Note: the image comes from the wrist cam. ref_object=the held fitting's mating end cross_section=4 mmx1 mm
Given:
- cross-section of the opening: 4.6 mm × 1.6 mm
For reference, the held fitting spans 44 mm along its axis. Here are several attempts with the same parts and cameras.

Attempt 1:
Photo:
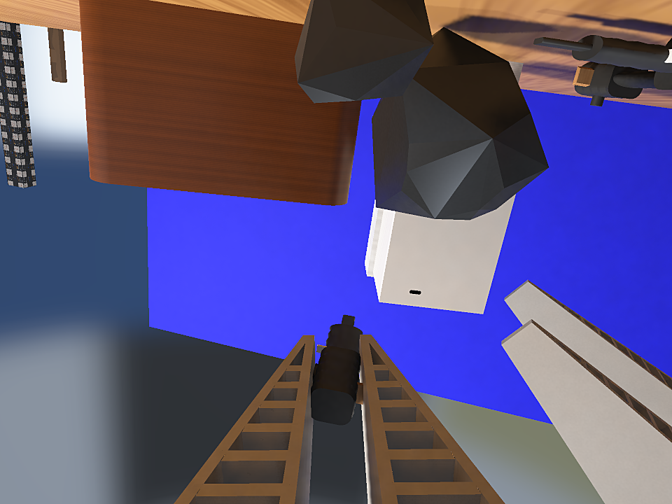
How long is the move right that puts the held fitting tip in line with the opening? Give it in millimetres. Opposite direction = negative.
+24
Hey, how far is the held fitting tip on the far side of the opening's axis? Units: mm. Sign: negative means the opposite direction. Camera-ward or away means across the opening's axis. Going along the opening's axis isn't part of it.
-12
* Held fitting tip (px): (349, 316)
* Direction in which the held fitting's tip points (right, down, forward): [0.12, -0.33, 0.94]
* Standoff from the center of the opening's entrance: 30 mm

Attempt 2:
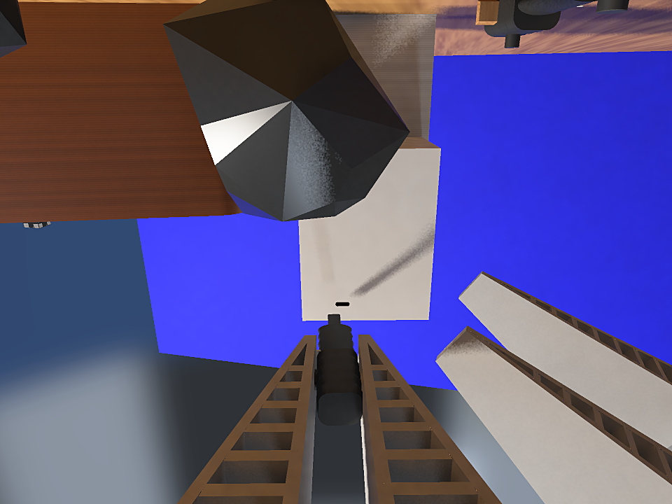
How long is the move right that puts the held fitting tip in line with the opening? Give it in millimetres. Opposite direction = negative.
+3
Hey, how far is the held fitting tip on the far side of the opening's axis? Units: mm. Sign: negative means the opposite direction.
+3
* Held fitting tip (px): (333, 315)
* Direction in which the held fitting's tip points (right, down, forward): [-0.04, -0.35, 0.94]
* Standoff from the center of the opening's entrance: 3 mm

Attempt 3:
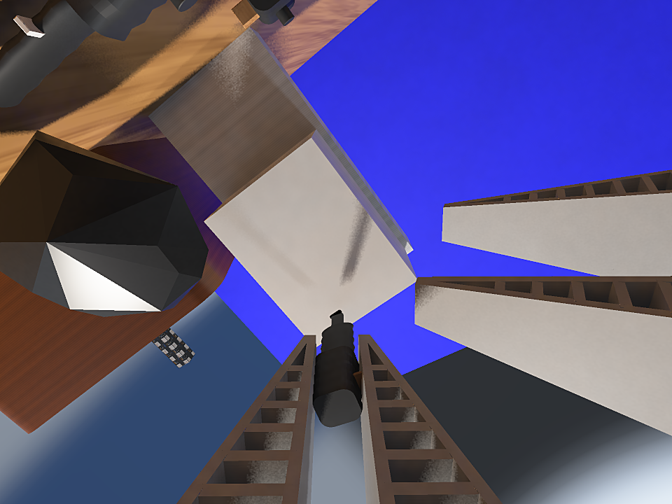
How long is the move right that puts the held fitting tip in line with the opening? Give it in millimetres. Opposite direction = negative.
-1
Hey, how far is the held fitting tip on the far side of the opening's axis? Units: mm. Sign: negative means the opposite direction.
-1
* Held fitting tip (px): (337, 315)
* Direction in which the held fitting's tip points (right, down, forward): [0.00, -0.34, 0.94]
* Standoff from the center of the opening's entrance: 3 mm

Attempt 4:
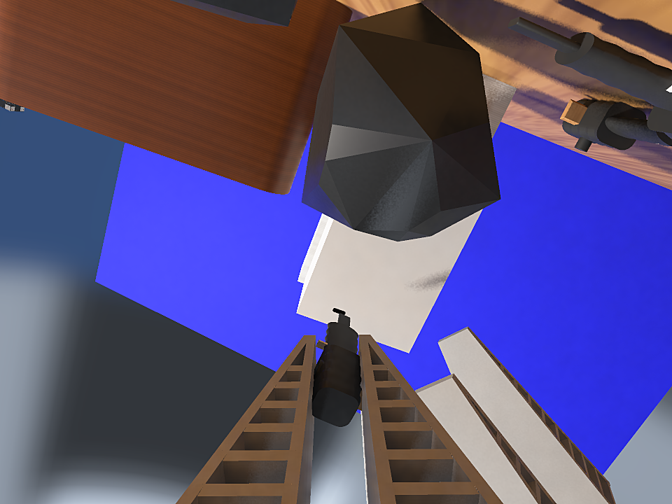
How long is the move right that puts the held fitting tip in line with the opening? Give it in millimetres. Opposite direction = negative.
-2
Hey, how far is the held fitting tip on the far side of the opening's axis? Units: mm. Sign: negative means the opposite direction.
-2
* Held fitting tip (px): (344, 316)
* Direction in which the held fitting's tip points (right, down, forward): [0.07, -0.33, 0.94]
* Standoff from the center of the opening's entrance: 7 mm

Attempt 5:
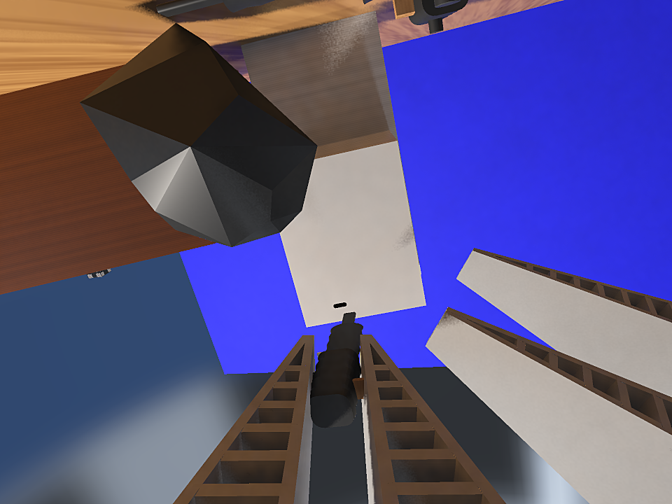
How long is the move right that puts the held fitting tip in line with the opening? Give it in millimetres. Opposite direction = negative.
-3
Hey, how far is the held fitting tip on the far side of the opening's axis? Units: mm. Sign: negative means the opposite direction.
-1
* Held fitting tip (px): (349, 313)
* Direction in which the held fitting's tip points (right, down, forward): [0.13, -0.37, 0.92]
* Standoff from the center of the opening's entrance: 8 mm

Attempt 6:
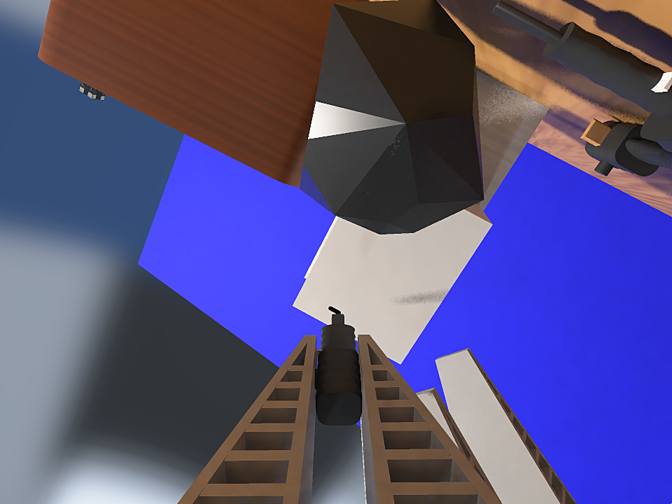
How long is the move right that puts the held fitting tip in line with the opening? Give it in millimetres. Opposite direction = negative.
-2
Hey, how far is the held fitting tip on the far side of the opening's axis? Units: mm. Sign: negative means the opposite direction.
-2
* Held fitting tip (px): (337, 315)
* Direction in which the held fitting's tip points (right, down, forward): [0.00, -0.35, 0.94]
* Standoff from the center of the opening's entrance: 6 mm

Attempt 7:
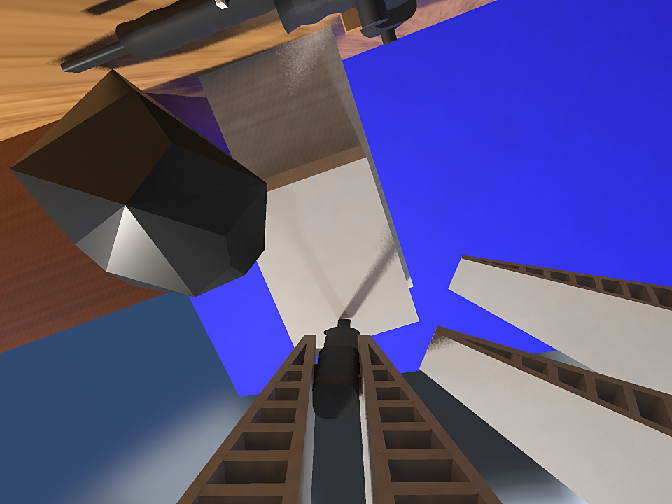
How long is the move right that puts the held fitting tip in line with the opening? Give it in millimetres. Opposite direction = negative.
-5
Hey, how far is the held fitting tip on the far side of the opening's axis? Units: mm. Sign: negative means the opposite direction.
-4
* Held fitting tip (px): (344, 320)
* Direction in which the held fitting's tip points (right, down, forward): [0.07, -0.26, 0.96]
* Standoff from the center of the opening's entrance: 0 mm
